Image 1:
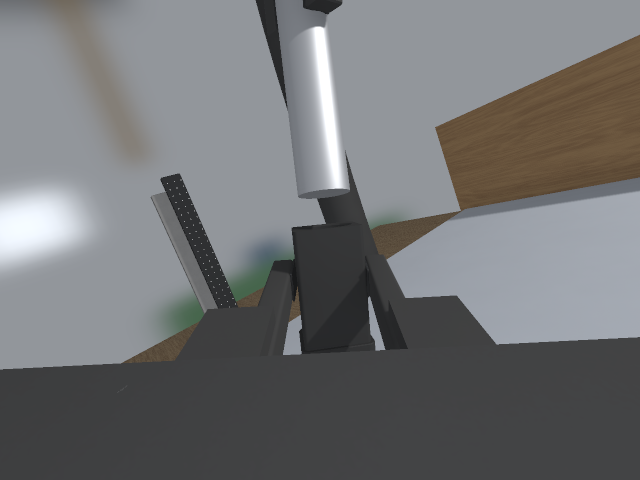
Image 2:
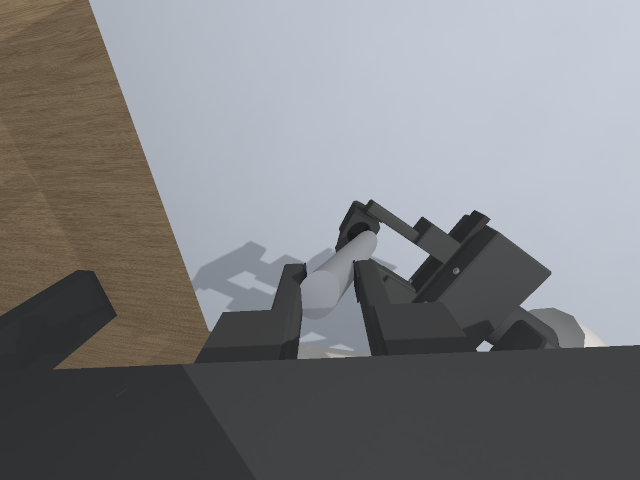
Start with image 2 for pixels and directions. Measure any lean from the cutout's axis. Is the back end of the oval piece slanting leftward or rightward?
It slants leftward.
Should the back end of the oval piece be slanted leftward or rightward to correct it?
It should be slanted rightward.
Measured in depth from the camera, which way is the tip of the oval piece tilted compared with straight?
Away from the camera
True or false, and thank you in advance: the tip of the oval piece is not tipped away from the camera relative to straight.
False
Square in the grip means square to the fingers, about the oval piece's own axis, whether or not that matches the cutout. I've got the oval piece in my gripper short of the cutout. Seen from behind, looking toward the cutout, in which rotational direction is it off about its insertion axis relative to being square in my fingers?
Clockwise
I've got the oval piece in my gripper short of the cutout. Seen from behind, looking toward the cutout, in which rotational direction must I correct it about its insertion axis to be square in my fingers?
Counter-clockwise
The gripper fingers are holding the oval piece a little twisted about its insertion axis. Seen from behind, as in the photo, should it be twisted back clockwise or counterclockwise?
Counterclockwise
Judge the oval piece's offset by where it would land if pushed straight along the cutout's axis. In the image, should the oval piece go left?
Yes
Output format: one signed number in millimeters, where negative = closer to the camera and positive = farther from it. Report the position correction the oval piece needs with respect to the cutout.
-2.1
